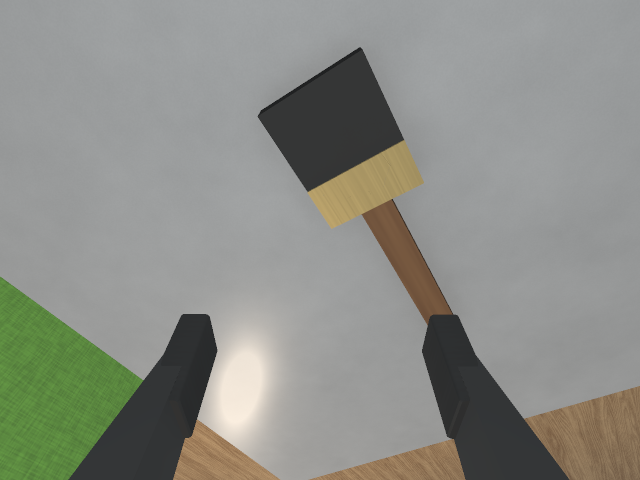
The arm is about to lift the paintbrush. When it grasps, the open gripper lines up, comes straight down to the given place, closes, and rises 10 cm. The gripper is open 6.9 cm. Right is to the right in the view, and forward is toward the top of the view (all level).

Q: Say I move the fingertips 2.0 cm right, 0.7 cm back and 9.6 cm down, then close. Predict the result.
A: It's held firmly, and lifts cleanly.

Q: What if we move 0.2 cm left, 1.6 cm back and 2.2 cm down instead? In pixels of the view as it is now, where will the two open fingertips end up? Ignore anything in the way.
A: [229, 319] and [400, 319]

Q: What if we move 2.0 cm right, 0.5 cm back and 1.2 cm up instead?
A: [272, 376] and [497, 377]
